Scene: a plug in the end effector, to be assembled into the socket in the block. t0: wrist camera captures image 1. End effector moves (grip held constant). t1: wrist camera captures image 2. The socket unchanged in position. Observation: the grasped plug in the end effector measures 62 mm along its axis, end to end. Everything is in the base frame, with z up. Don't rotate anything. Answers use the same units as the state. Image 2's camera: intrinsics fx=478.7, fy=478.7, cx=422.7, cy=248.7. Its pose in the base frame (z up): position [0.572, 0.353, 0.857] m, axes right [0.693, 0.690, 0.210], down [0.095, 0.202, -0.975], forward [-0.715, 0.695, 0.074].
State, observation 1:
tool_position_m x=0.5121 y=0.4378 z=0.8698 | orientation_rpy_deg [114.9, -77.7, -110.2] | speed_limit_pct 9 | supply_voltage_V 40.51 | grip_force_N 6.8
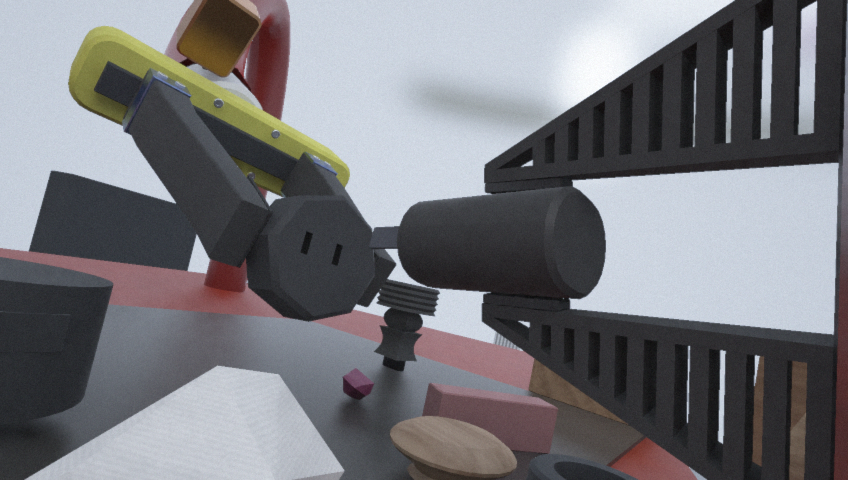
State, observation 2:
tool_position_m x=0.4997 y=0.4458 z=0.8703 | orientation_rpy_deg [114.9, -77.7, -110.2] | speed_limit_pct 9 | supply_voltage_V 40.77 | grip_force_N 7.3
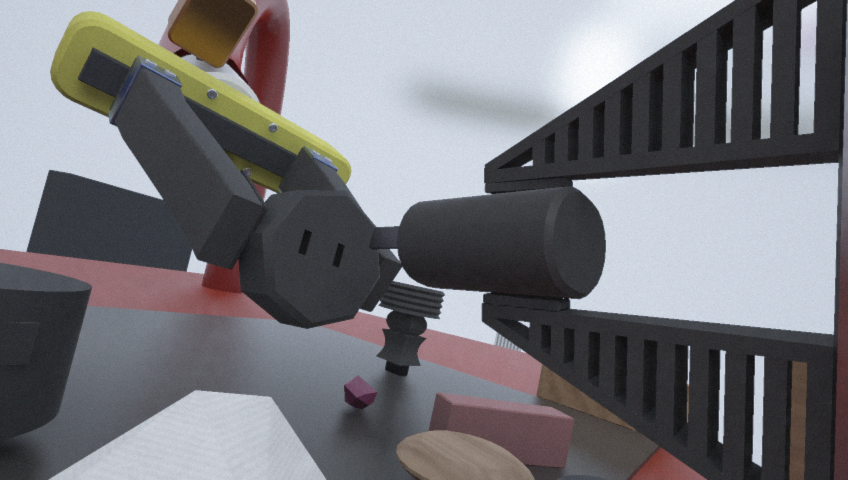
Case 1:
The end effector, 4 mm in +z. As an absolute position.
x=0.4997 y=0.4458 z=0.8743
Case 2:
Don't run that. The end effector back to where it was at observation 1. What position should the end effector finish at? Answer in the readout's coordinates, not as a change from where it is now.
x=0.5121 y=0.4378 z=0.8698
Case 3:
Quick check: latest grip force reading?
7.3 N
